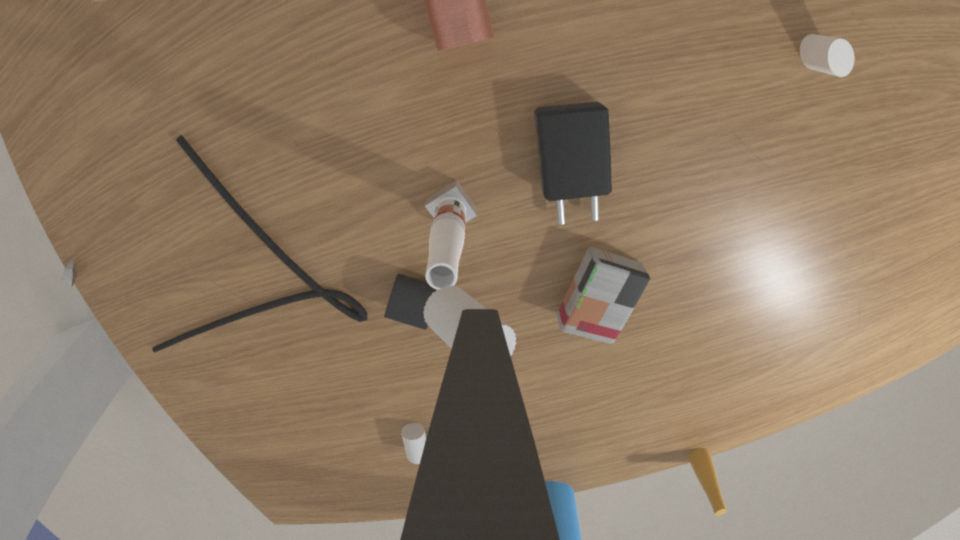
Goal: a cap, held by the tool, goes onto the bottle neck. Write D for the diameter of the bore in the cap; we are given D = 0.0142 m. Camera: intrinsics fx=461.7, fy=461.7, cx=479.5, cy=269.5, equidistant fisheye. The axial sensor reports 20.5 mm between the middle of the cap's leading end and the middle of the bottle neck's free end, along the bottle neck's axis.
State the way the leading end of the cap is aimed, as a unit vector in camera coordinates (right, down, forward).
[-0.54, -0.37, 0.76]
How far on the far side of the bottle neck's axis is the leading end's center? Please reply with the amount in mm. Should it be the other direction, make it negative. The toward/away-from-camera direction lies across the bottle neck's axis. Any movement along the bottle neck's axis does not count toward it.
0.4
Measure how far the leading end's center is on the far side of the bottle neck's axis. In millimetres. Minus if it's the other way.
0.4
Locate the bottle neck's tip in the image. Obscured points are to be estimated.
[441, 277]
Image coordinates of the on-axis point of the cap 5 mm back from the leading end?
[452, 314]
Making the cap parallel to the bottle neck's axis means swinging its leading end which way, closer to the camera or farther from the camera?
Closer
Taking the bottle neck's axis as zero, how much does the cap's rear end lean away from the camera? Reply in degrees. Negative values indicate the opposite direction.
-9
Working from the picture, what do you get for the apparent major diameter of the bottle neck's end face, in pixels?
32 px
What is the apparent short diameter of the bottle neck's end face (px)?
27 px
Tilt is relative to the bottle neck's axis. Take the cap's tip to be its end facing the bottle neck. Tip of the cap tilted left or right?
Left
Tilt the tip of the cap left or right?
Right
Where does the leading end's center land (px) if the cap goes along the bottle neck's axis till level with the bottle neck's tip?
[448, 278]
